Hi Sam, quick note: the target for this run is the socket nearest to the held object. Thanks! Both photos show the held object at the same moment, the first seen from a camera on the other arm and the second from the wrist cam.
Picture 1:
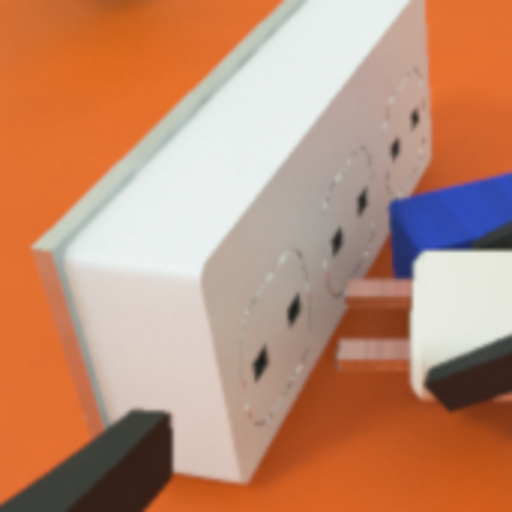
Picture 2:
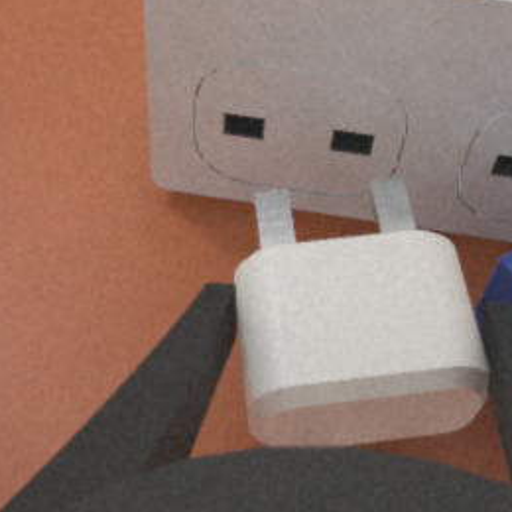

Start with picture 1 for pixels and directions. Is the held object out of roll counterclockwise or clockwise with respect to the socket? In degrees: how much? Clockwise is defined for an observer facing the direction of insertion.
counterclockwise, 7°
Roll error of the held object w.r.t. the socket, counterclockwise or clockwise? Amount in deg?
counterclockwise, 7°
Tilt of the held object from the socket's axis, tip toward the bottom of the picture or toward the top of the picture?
down
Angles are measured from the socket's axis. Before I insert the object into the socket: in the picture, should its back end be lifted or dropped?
Dropped
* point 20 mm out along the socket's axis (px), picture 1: (356, 346)
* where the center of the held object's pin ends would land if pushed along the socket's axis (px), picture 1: (288, 317)
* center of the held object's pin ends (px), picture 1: (341, 324)
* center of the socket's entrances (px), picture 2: (298, 134)
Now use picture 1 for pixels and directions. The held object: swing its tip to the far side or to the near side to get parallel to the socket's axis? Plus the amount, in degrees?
far side, 12°
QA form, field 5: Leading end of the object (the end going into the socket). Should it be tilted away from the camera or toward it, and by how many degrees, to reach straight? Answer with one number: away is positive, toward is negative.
12°
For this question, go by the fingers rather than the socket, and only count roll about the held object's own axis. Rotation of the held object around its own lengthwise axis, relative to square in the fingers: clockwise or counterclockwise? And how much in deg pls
0°
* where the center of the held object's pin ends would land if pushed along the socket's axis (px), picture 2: (334, 138)
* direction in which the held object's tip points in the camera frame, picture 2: [-0.12, -0.80, 0.59]
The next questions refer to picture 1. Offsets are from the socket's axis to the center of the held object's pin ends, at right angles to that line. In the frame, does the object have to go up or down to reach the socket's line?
It has to go down in the frame.
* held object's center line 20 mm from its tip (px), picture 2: (344, 275)
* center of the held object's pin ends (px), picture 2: (328, 189)
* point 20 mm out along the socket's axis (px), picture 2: (286, 209)
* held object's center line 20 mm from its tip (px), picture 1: (423, 323)
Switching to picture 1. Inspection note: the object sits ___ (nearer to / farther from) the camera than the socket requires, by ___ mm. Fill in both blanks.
Farther from, 5.5 mm
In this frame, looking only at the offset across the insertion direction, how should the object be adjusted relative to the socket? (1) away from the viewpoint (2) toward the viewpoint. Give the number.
2
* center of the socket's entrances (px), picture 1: (278, 336)
